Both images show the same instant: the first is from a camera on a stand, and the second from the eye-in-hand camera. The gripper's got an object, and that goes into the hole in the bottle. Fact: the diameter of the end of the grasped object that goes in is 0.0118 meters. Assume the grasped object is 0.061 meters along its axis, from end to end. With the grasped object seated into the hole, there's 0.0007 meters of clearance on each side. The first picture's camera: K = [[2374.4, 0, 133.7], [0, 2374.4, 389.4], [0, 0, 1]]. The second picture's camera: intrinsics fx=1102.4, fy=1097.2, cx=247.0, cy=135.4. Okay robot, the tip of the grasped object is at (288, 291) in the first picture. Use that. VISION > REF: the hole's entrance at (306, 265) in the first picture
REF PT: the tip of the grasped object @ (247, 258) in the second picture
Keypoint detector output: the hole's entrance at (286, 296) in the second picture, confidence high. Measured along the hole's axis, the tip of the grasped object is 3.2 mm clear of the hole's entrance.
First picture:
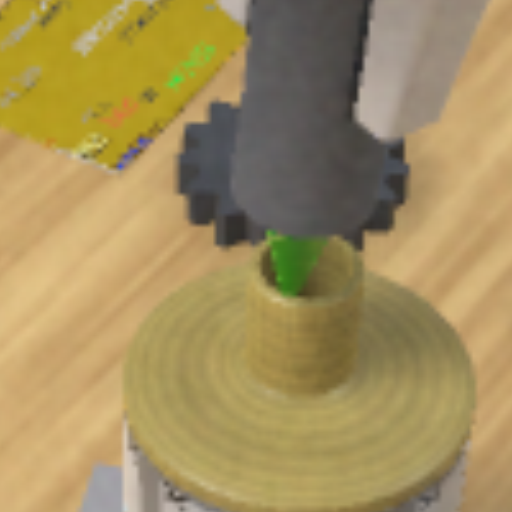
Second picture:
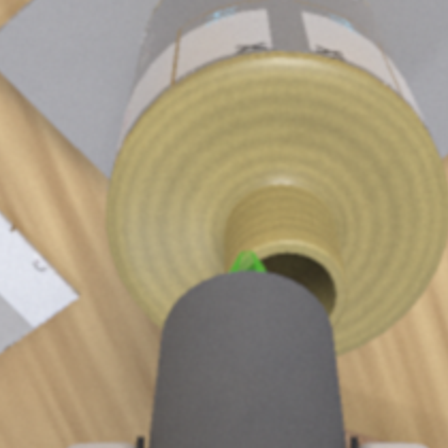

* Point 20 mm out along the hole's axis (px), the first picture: (313, 156)
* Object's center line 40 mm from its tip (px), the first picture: (324, 55)
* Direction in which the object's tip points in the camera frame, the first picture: [-0.06, 0.71, 0.70]
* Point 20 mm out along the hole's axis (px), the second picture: (296, 384)
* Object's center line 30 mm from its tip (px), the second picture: (247, 414)
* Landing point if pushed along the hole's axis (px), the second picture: (246, 246)
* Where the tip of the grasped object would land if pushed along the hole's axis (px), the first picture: (287, 308)
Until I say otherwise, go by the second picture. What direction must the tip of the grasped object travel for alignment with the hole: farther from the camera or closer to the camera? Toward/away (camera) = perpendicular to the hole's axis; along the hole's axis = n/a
Farther
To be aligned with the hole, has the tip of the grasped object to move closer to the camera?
No
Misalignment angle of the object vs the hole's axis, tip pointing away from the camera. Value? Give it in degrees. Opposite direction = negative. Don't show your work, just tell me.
-4
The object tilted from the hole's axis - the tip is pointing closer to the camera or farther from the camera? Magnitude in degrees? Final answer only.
Closer, 4 degrees
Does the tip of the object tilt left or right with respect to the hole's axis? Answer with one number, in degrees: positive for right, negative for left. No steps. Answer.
1
